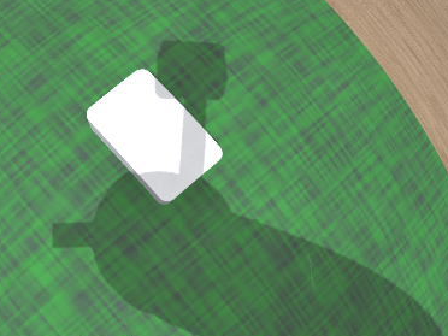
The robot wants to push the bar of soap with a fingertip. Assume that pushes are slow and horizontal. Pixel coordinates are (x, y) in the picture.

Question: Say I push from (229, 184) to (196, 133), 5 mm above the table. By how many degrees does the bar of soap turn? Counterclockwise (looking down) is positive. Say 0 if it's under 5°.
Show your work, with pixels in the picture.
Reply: In the picture, it goes mostly up.
The center of mass is at (153, 136).
The push's line passes right of the center of mass.
Pushing up, right of the center of mass, turns it counterclockwise.
Answer: 24
